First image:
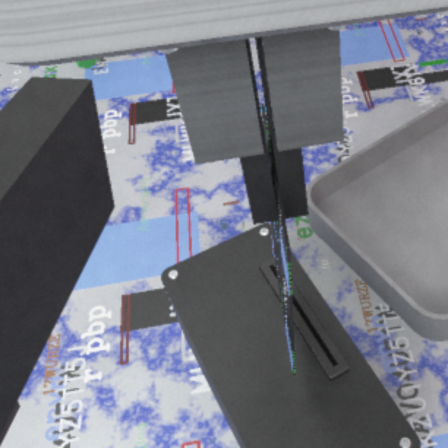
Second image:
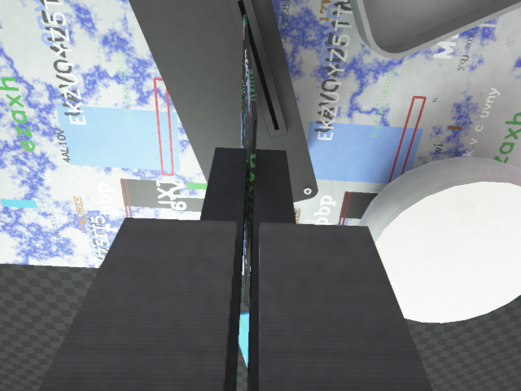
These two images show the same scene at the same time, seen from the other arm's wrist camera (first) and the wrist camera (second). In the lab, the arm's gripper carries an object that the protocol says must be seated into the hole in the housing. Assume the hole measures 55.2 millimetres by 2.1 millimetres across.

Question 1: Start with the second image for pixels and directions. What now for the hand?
Tilt the object's rear end 3° left and 5° up in the image, pivoting on its tip. Roll it 19° counterclockwise, as seen from its rear end. Shift the object 6.9 mm right and 3.4 mm up in the image. Then slide it straight in.
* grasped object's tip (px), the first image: [283, 309]
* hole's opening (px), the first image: [301, 312]
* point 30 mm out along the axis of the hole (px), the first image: [294, 269]
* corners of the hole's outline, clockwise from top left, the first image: [268, 266], [273, 264], [338, 363], [333, 366]
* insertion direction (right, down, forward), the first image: [0.01, 0.68, 0.74]
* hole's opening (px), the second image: [260, 71]
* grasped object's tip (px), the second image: [243, 86]
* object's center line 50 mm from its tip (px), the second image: [246, 149]
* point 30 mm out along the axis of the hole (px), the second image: [260, 92]
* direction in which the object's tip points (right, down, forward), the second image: [-0.06, -0.61, 0.79]
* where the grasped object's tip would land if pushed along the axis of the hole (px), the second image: [244, 79]
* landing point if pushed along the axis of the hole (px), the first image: [286, 323]
